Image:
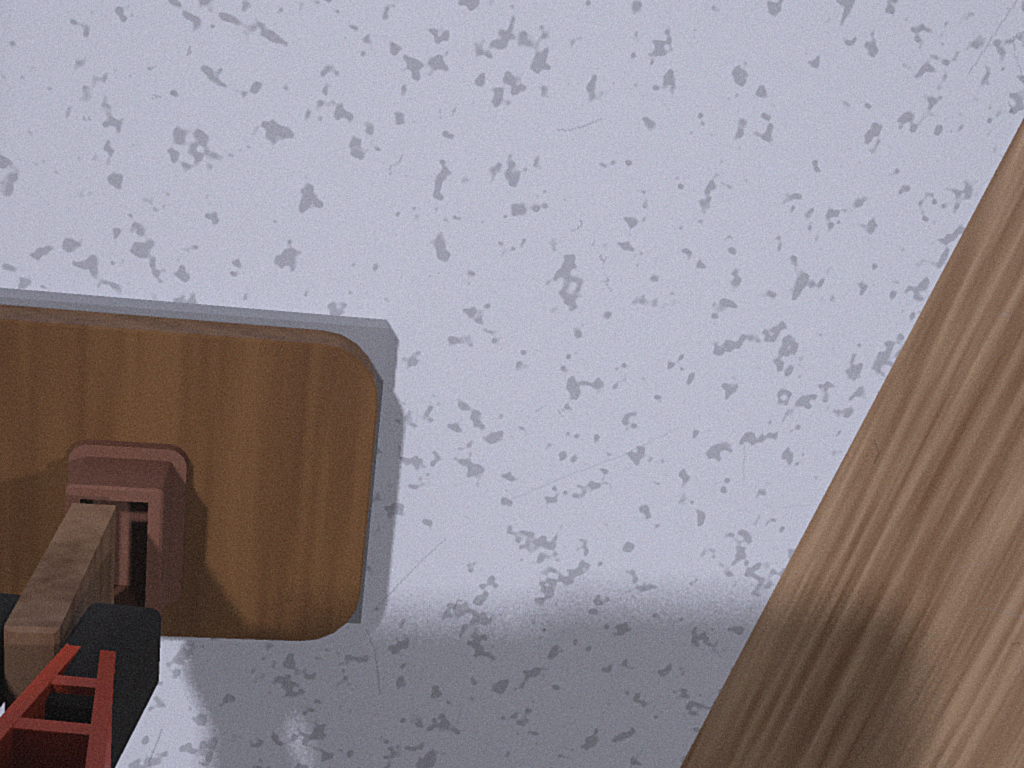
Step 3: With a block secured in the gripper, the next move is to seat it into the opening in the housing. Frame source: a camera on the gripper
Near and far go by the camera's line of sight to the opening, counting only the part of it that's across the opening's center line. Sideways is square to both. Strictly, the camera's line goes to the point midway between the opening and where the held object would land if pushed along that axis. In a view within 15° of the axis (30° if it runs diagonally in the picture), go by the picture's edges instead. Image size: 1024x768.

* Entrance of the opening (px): [112, 560]
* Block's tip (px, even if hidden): [94, 552]
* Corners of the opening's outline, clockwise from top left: [79, 498], [148, 502], [144, 618], [78, 616]
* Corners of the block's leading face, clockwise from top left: [76, 505], [113, 507], [110, 598], [75, 597]
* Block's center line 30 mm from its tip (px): [46, 654]
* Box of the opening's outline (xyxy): [78, 498, 148, 618]
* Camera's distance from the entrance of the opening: 19.1 cm
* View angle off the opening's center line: 28°
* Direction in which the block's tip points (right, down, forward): [-0.14, -0.29, 0.94]
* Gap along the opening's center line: 3.8 mm
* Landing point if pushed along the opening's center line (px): [99, 541]
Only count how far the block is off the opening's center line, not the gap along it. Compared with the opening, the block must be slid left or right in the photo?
Right
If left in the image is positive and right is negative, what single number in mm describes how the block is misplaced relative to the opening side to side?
+3.0 mm
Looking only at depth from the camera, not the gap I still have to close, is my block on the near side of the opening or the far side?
It's on the near side.
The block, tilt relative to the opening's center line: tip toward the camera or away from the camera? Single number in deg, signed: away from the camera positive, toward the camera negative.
1
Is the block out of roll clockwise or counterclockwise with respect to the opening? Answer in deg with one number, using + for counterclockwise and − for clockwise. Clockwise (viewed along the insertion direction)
0
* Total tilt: 1°
